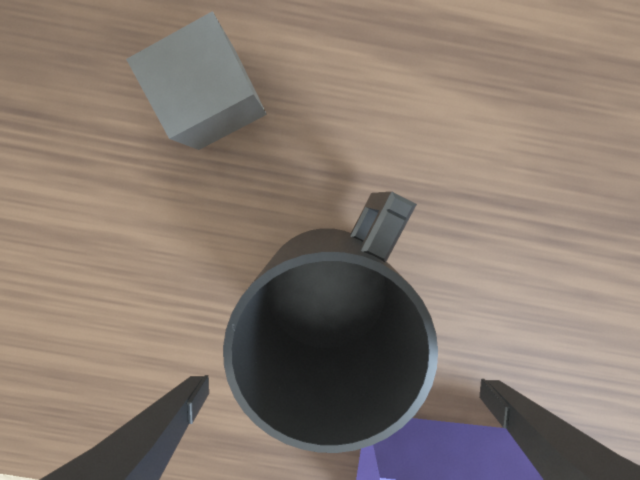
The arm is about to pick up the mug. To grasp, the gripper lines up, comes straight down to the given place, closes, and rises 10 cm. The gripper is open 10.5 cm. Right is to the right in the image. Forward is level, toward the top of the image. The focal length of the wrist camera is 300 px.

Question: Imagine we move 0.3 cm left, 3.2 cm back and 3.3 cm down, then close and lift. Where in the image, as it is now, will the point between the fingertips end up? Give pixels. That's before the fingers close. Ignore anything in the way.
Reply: (333, 403)

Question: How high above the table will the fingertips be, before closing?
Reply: 5.8 cm

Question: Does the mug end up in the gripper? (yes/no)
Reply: no

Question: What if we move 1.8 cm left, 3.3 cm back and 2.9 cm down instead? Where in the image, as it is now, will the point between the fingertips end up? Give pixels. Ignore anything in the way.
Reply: (303, 409)

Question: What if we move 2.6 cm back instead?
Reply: (343, 445)

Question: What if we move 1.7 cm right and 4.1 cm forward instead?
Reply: (393, 284)

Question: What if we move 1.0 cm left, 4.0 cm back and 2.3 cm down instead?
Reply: (320, 431)

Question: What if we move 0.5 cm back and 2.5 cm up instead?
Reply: (350, 450)

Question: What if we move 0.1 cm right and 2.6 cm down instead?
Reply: (343, 351)
